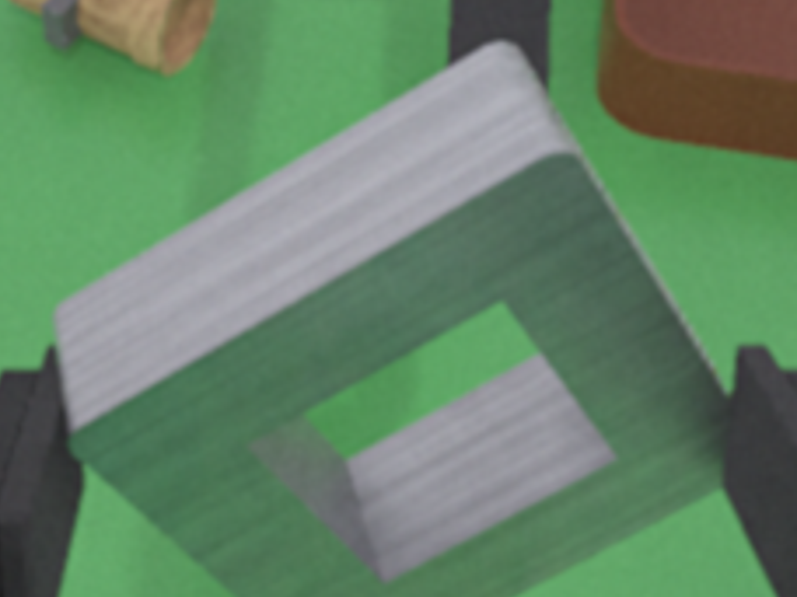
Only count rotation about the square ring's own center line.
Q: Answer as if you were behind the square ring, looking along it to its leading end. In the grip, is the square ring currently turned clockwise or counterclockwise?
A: counterclockwise
